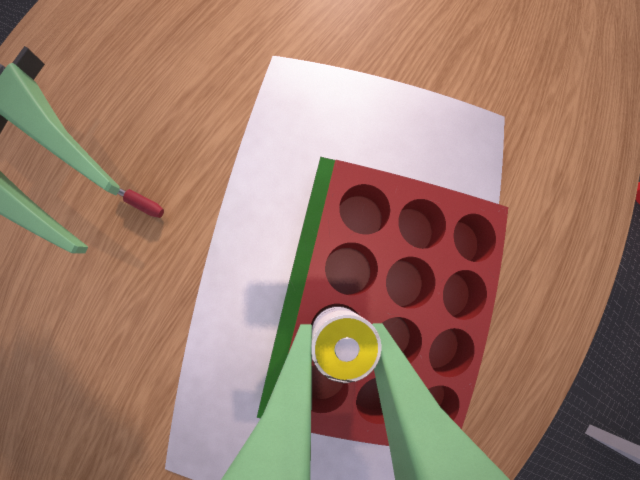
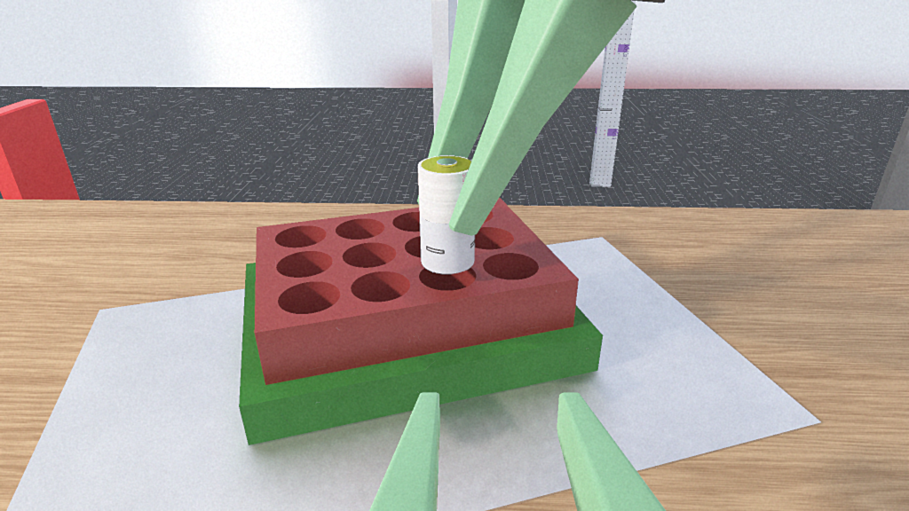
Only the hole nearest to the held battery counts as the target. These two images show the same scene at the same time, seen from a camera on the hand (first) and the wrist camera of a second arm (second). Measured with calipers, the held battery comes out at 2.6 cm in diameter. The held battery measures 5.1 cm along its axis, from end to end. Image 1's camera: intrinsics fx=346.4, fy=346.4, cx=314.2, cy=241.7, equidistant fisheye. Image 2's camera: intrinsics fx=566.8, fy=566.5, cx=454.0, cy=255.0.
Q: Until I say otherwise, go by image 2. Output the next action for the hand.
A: It's lined up and straight, so push it straight in.
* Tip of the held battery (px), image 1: (337, 332)
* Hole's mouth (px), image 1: (337, 330)
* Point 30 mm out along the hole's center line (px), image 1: (341, 338)
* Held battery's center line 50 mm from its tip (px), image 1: (346, 349)
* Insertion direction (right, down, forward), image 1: [0.00, 0.13, 0.99]
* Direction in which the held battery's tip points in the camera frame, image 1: [0.00, 0.13, 0.99]
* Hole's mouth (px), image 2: (447, 275)
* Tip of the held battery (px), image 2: (447, 261)
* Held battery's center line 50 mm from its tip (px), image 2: (446, 164)
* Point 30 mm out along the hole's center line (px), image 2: (446, 221)
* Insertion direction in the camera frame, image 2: [0.00, 0.88, 0.47]
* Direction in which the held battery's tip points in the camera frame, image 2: [0.00, 0.88, 0.47]
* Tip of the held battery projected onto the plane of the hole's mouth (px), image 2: (448, 275)
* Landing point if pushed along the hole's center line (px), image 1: (336, 330)
